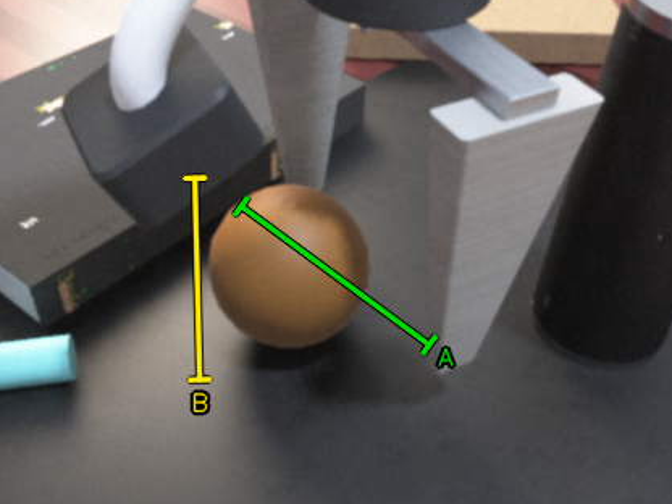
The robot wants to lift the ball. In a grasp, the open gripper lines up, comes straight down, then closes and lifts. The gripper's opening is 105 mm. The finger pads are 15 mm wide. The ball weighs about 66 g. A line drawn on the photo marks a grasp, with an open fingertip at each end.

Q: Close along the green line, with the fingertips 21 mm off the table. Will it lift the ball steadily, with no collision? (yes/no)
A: yes
